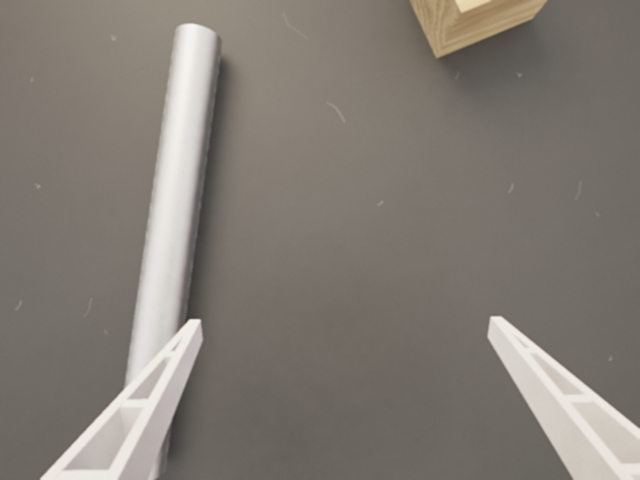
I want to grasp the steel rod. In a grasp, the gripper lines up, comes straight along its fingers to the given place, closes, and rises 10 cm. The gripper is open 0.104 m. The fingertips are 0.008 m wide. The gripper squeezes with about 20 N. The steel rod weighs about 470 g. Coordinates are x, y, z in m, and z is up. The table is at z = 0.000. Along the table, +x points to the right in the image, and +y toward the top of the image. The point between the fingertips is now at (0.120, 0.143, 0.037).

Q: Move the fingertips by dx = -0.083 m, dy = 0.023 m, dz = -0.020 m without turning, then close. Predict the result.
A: It slips out of the fingers as they lift.
